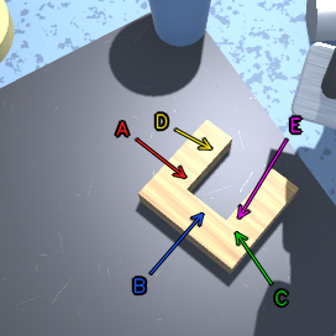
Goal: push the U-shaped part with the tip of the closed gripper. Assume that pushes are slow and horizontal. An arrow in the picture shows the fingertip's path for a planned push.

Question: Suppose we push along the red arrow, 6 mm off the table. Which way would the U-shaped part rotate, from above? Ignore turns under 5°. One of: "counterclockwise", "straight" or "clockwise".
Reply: straight

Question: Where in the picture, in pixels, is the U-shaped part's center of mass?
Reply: (213, 199)

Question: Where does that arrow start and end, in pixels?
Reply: From (136, 139) to (184, 176)
